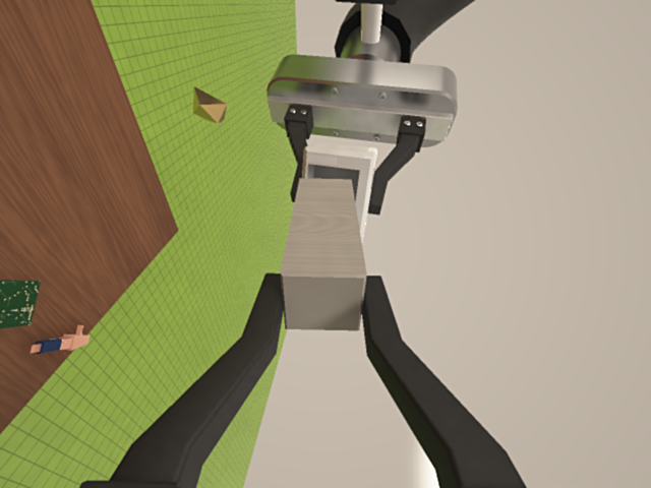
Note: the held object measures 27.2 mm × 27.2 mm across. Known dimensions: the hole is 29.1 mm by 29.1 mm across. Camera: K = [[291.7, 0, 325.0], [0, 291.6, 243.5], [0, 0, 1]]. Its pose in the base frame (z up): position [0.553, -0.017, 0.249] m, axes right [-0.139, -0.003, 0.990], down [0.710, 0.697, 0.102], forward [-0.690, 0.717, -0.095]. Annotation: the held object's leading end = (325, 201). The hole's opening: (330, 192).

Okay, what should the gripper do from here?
Tilt the held object's rear end 9 degrees to the left and 14 degrees toward the top of the picture, pivoting on its tip. Roll it 3 degrees clockwise, as seen from its rear end. Shift the held object 2.1 mm to the right and 3.4 mm toward the top of the picture. Then guide it straight in.

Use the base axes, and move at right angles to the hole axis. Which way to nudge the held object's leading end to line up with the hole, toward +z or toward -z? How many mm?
+z, 1.9 mm

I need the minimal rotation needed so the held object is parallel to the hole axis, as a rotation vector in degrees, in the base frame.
[4, 10, -13]

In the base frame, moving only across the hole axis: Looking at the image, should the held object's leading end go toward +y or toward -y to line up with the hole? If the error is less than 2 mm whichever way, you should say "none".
-y

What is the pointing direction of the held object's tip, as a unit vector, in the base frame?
[-0.97, 0.19, -0.13]

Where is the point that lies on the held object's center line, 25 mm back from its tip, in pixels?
(324, 224)

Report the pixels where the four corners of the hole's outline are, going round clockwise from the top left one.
(308, 163), (359, 170), (352, 220), (304, 213)

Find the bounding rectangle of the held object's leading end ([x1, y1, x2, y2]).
[301, 179, 349, 221]

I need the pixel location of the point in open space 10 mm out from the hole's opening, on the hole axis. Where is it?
(327, 196)

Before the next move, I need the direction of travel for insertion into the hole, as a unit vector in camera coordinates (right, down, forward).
[0.18, -0.35, 0.92]

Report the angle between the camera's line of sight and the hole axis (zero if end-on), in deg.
14 degrees

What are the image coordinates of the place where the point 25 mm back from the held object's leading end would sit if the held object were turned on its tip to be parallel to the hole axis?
(315, 213)

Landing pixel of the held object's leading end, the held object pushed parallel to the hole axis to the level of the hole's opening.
(327, 198)
